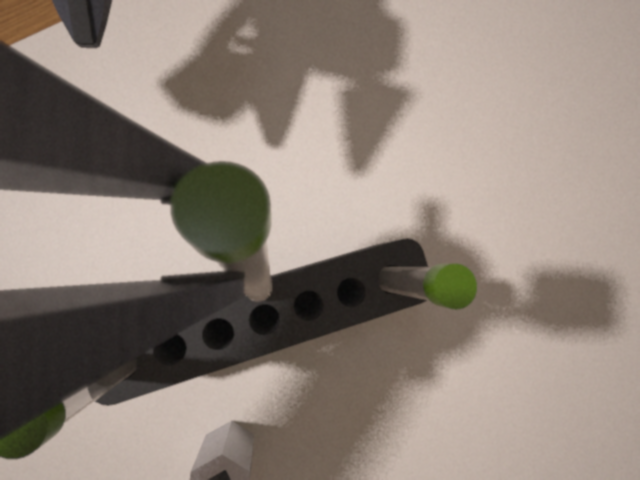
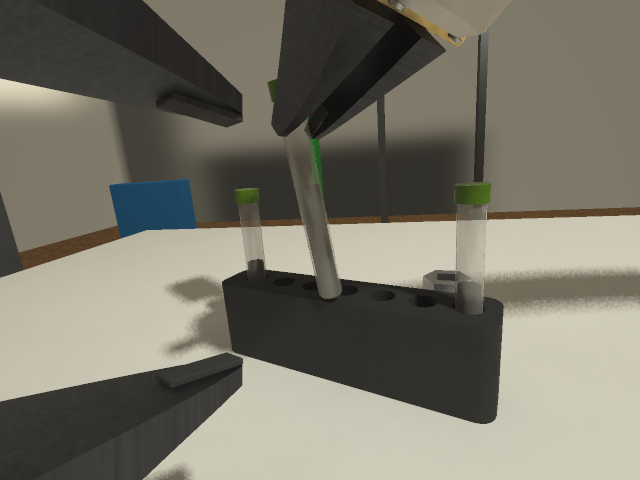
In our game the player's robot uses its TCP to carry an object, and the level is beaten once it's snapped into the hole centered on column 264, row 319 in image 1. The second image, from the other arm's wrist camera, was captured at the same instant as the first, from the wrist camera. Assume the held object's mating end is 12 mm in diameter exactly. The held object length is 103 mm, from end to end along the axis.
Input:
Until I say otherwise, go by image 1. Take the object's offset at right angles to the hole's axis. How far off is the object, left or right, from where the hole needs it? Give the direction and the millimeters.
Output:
3 mm left
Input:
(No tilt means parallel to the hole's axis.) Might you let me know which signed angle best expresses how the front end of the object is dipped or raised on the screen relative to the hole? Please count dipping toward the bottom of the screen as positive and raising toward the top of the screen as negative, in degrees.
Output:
+10°
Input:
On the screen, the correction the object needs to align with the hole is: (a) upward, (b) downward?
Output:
(b) downward
